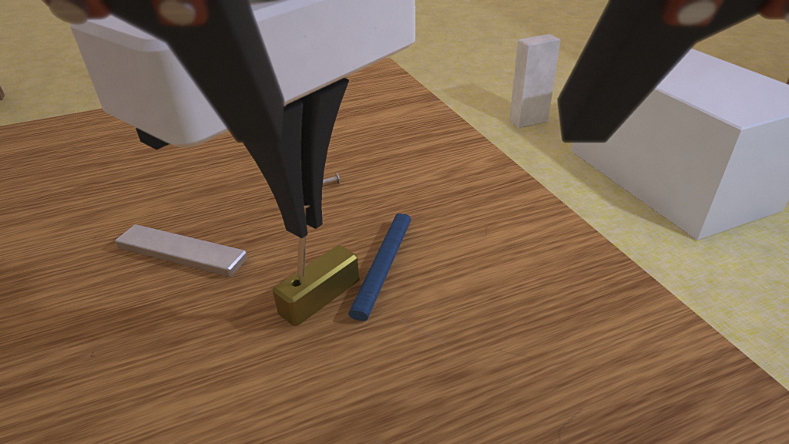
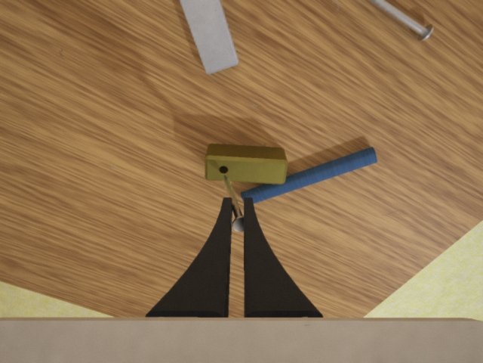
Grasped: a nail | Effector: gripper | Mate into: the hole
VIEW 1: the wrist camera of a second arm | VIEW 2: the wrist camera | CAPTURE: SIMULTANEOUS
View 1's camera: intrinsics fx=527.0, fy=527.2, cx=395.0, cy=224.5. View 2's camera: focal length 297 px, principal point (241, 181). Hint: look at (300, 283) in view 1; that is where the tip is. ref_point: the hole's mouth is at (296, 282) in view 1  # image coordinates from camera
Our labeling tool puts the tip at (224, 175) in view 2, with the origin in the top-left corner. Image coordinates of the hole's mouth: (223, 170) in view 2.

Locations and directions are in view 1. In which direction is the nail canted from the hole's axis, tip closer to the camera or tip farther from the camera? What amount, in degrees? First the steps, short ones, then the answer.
If it were straight, the nail would be seen about 48° from end-on
It's seen about 56° from end-on
Its rear end leans 56 - 48 = 8° farther from the camera, so its tip points closer to the camera
Final answer: 8 deg closer
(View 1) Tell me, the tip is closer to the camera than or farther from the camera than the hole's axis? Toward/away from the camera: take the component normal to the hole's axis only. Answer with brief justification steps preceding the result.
View 1: tip at (300, 283), hole at (296, 282)
View 2: tip at (224, 175), hole at (223, 170)
Let g be the gap along the axis, d the offset away from view 1's camera, and s the offset to the right in view 1
s ≈ 2.0 mm
In view 1 it looks -0.6 mm out along the axis: 0.74 g + 0.67 d = -0.6
In view 2 it looks 2.9 mm out along the axis: 0.48 g - 0.77 d + 0.42 s = 2.9
Solving: g = 1.0 mm, d = -2.0 mm
Final answer: Closer
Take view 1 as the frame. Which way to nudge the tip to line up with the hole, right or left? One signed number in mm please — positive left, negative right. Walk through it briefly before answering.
Tip at (300, 283), hole at (296, 282)
Gap along the axis ≈ 1.1 mm
Pushed straight in, it lands at (300, 284)
Its miss has a component of 4.1 px right
Scale that way ≈ 1.98 px/mm
Offset = 4.1 / 1.98 = 2.1 mm
Final answer: 2.1
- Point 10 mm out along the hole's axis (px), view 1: (293, 268)
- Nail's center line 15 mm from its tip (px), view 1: (301, 257)
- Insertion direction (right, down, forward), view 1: [0.03, 0.80, 0.60]
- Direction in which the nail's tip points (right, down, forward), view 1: [-0.11, 0.88, 0.45]
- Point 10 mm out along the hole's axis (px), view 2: (222, 178)
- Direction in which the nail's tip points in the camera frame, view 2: [-0.22, -0.50, 0.84]
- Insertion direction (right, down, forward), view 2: [0.00, -0.51, 0.86]
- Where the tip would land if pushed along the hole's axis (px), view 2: (224, 174)
